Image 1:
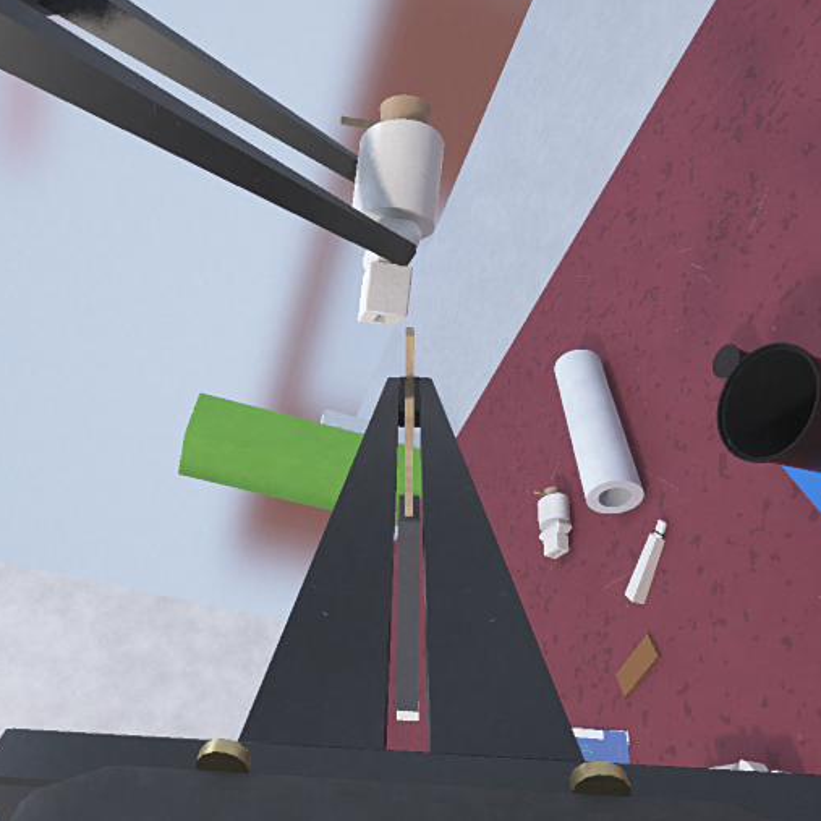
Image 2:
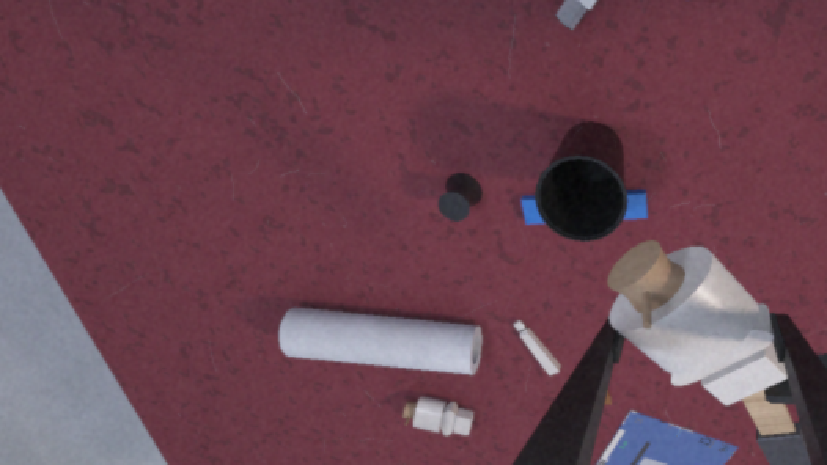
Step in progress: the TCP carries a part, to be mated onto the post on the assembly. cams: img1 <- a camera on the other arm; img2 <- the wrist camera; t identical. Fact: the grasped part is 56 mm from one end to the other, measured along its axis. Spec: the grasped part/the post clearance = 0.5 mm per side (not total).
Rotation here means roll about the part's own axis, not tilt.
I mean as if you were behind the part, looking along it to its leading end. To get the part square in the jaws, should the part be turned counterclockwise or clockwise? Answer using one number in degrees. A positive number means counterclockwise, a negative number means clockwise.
-4.1

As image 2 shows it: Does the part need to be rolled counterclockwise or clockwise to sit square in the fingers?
clockwise
